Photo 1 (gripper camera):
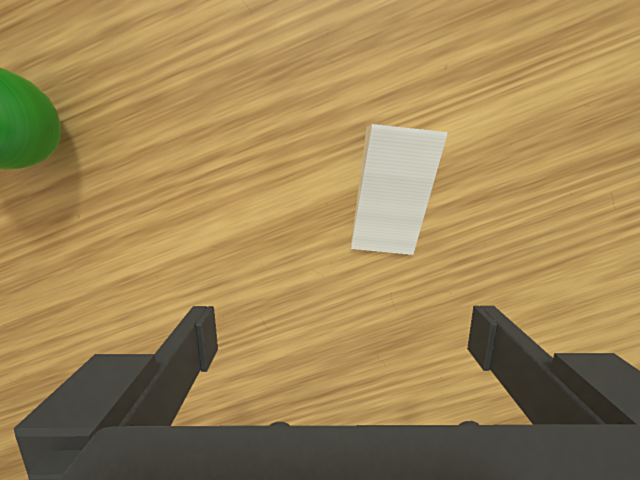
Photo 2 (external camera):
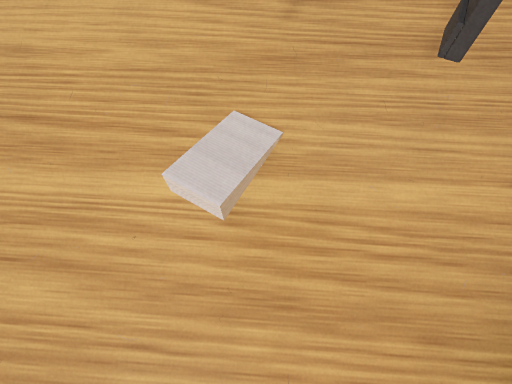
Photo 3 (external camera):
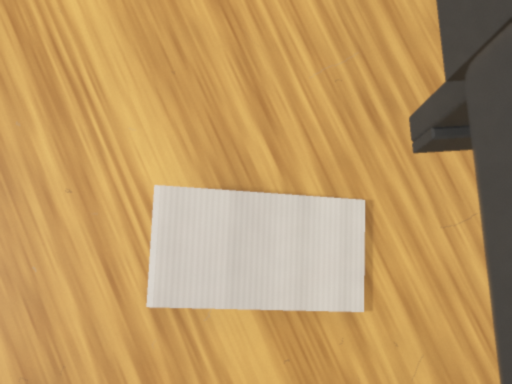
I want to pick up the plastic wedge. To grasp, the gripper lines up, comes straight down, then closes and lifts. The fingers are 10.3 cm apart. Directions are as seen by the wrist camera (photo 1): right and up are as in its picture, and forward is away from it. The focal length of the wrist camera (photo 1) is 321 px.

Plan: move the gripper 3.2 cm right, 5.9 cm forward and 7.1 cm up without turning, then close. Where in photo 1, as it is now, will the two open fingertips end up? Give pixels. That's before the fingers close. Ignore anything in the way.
[303, 180] and [478, 179]

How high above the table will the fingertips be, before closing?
0.7 cm

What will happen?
It's held firmly, and lifts cleanly.
